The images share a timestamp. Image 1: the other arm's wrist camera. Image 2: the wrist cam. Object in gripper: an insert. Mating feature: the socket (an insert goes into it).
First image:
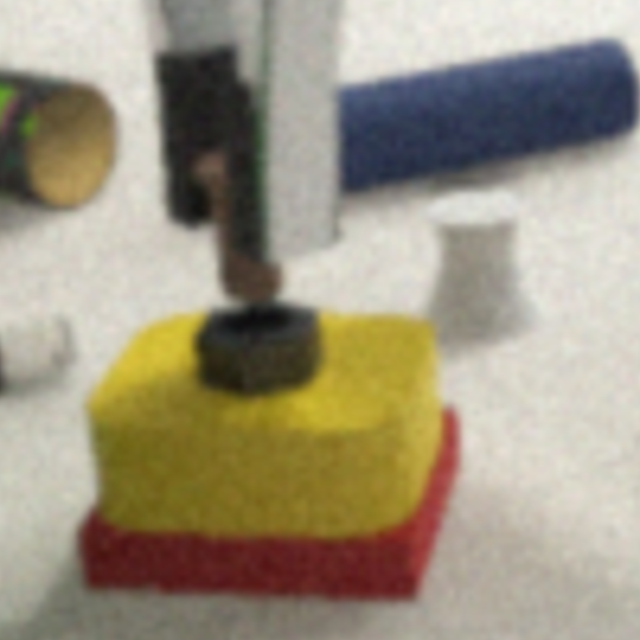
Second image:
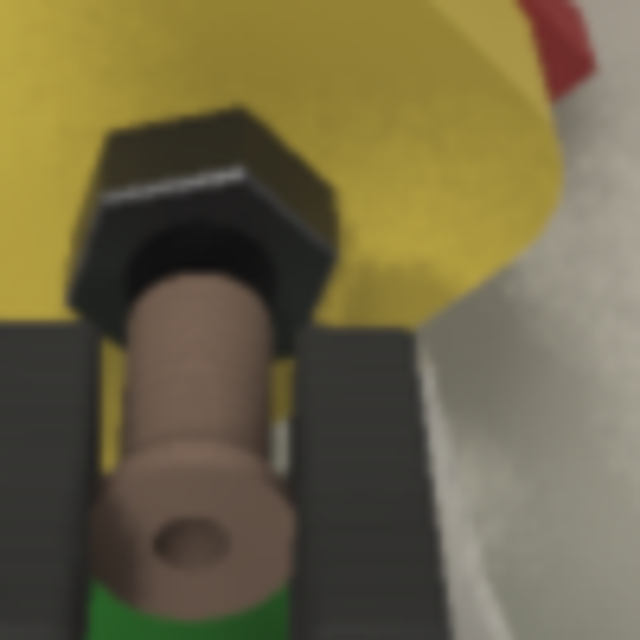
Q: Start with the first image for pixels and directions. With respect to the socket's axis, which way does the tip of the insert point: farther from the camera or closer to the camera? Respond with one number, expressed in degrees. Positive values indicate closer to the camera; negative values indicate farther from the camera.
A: 0.1
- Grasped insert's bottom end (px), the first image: (252, 289)
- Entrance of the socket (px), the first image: (256, 321)
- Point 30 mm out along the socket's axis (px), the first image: (237, 139)
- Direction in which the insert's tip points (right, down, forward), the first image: [0.04, 0.93, 0.35]
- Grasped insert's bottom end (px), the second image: (199, 330)
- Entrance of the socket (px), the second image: (201, 283)
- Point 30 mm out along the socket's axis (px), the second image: (191, 583)
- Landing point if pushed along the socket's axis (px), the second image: (201, 283)
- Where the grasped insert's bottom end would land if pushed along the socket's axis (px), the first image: (256, 321)
